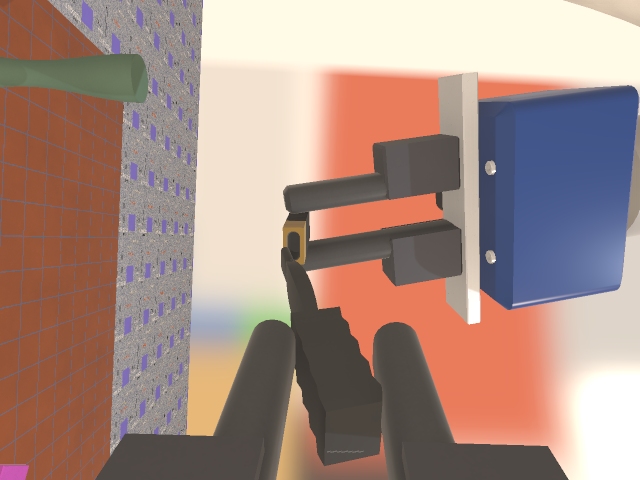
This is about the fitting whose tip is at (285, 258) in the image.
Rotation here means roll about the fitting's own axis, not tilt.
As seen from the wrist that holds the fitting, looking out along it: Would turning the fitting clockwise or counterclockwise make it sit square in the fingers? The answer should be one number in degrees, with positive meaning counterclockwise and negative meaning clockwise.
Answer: 1.2
